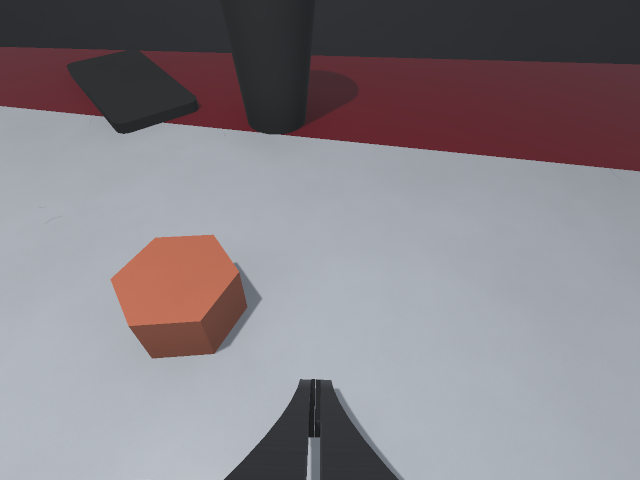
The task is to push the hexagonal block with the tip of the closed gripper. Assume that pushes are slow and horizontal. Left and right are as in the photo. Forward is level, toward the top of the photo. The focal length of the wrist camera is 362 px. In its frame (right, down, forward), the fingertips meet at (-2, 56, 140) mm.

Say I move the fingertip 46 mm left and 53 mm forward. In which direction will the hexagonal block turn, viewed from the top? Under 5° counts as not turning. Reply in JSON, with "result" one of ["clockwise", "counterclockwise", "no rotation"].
{"result": "counterclockwise"}
